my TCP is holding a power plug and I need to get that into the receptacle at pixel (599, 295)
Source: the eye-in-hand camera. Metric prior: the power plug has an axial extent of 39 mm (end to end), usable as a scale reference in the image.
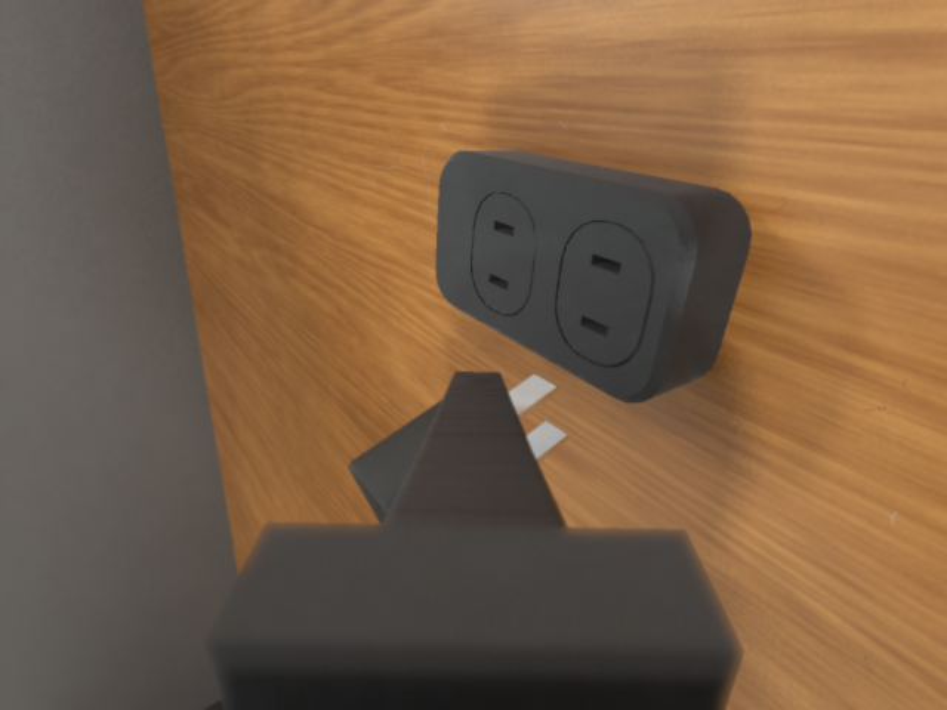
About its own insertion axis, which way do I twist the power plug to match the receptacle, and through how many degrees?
Clockwise, through 4 degrees.
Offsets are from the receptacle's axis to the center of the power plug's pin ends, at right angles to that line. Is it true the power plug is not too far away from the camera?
No
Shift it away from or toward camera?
Toward
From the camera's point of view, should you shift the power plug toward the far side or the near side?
The near side
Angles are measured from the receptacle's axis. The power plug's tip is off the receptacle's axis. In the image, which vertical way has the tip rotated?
Up
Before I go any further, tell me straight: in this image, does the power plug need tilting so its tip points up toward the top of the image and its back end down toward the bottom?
No
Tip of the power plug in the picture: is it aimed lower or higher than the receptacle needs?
higher
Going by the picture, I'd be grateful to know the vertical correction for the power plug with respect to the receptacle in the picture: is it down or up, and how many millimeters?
Up, 18.1 mm
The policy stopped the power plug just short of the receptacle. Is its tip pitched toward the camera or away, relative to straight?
Its tip is pitched toward the camera.
